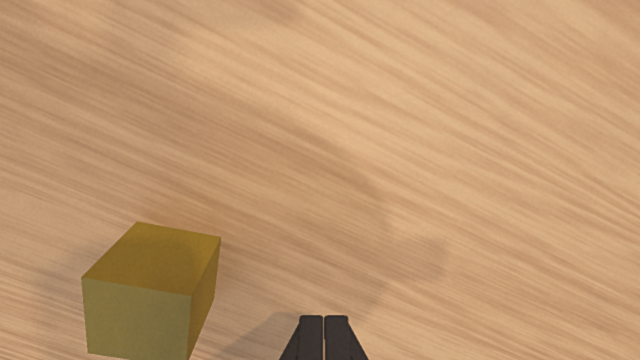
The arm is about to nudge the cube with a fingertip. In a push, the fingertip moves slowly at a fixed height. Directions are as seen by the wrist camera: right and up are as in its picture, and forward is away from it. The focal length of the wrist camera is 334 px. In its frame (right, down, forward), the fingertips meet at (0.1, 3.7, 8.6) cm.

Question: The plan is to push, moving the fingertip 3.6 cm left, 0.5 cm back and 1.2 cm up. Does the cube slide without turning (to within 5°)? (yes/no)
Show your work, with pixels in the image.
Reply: The push goes from (323, 324) to (177, 282).
In the image, it goes mostly left.
The center of mass is at (159, 290). Projected to the push's height, it's at (154, 298).
The push's line passes above the center of mass.
Pushing left, above the center of mass, turns it counterclockwise.
Answer: no
